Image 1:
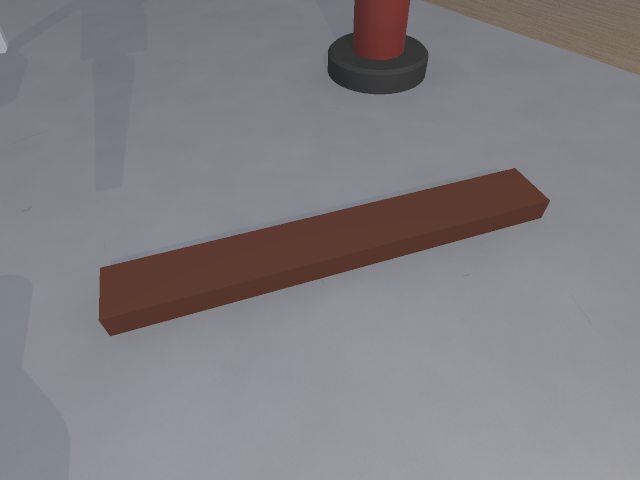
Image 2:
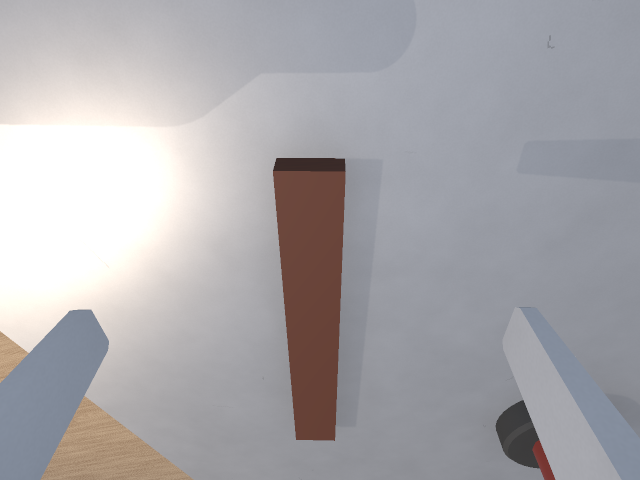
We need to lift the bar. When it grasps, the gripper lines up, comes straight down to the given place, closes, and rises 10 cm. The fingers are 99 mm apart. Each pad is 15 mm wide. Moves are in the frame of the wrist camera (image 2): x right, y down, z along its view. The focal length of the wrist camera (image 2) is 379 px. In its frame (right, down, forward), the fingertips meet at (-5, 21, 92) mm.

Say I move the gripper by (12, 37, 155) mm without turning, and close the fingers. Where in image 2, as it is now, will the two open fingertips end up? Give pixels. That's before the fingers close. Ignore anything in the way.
(254, 327) and (406, 327)

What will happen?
It's held firmly, and lifts cleanly.

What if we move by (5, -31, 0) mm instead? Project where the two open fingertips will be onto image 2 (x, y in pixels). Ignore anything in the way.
(120, 201) and (529, 194)

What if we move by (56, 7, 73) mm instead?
(324, 304) and (555, 303)
